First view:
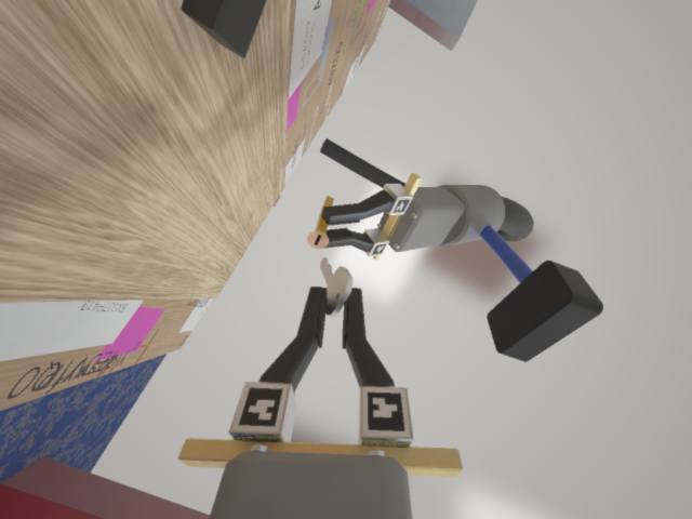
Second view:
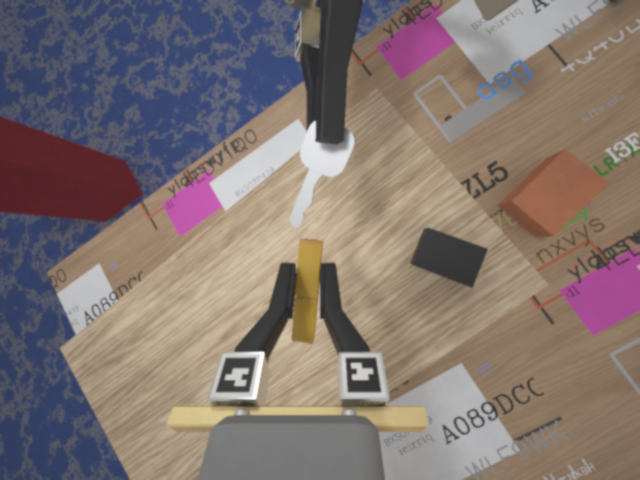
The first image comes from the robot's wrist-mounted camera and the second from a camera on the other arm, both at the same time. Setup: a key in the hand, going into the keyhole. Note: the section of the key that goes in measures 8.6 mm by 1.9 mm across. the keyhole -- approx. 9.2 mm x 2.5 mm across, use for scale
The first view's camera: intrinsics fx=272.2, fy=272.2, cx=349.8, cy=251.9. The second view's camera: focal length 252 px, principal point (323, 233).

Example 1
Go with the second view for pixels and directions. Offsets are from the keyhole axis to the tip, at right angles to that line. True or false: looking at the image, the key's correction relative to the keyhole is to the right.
True
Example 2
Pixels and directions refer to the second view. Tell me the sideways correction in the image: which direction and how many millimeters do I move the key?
Right, 9.8 mm
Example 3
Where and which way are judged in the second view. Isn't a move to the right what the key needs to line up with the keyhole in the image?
Yes
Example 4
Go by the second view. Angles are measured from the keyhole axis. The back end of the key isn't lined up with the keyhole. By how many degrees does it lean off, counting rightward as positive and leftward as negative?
+17°
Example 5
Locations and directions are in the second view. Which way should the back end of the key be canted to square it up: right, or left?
It should be canted left.
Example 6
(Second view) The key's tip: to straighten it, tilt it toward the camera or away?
Toward, by 14°.
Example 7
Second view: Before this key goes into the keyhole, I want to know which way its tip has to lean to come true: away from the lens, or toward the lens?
Toward the lens
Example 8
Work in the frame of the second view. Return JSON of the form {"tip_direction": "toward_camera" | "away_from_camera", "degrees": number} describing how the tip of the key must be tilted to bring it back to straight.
{"tip_direction": "toward_camera", "degrees": 14}
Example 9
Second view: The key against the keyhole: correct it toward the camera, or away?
away
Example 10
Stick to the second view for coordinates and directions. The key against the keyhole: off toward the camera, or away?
toward the camera
